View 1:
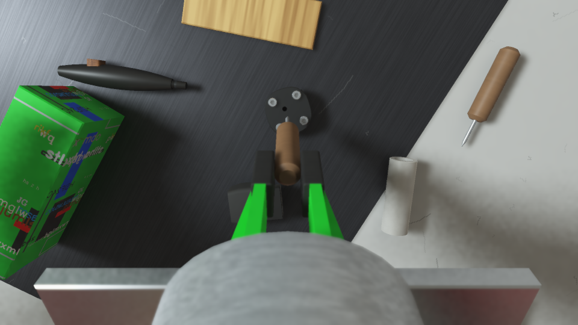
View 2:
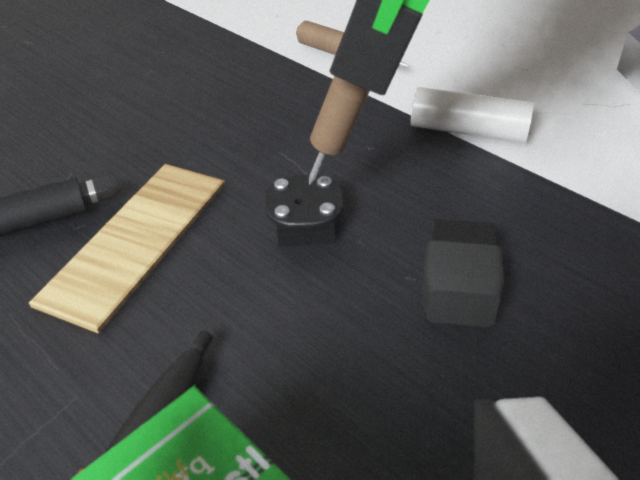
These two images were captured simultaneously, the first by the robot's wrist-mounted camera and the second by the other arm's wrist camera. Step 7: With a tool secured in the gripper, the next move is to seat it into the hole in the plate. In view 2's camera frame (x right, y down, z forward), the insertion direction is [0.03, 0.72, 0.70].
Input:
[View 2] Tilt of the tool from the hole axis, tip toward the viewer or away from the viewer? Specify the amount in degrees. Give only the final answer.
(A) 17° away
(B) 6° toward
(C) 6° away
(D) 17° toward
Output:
C

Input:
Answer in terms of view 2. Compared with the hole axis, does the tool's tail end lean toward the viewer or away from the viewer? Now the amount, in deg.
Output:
Toward, 6°

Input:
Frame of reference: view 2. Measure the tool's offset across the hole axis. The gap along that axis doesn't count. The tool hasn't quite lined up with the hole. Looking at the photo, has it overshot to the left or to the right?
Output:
It has overshot to the right.

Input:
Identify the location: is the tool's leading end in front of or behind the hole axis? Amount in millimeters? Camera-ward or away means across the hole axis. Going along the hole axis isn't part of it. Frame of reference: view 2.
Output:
Behind, 0.6 mm

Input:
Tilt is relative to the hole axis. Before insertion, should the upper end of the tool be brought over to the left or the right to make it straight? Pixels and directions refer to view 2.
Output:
left
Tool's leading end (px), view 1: [287, 116]
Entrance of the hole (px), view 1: [284, 108]
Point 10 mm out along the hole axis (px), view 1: [284, 110]
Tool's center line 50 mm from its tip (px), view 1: [287, 167]
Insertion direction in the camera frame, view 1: [0.00, -0.20, 0.98]
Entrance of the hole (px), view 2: [298, 201]
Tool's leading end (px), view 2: [309, 184]
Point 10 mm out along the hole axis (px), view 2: [296, 176]
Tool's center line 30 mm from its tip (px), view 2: [340, 110]
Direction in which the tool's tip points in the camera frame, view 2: [-0.30, 0.63, 0.72]
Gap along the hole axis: 6.2 mm
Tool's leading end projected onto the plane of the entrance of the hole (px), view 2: [310, 199]
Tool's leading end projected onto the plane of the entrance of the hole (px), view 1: [287, 115]

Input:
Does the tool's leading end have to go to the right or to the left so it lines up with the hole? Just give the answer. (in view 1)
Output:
Left

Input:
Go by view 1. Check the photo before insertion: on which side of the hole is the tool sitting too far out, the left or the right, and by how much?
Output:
The right, 1.6 mm
